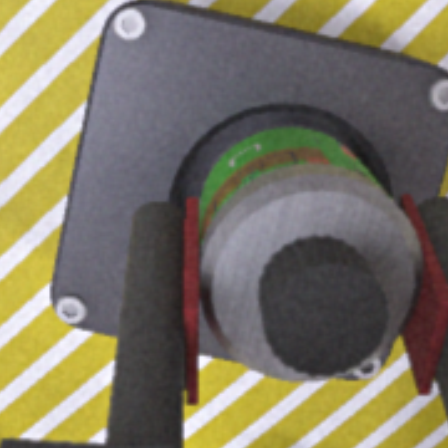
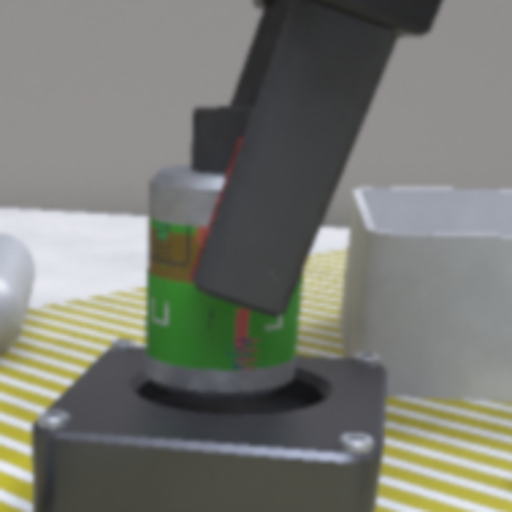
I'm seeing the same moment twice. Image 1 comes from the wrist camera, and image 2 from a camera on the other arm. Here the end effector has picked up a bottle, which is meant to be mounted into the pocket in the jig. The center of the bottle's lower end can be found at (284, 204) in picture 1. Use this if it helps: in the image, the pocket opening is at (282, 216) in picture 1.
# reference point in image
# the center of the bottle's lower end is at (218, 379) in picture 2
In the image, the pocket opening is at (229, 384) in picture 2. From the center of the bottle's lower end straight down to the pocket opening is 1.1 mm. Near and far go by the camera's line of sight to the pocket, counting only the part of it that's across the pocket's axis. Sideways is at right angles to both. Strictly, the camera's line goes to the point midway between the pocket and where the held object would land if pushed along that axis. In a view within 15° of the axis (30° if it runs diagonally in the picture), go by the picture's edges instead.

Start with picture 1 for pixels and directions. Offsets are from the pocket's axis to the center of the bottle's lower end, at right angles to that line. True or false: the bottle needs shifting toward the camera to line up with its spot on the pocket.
False

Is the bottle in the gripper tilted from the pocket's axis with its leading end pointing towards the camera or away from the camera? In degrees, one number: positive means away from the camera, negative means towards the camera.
0
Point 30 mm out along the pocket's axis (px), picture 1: (299, 267)
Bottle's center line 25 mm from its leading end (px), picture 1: (298, 244)
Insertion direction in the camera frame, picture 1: [0.00, -0.07, 1.00]
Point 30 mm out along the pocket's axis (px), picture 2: (238, 250)
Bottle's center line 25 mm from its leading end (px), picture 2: (224, 268)
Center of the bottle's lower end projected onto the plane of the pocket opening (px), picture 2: (217, 384)
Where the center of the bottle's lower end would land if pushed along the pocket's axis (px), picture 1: (283, 203)
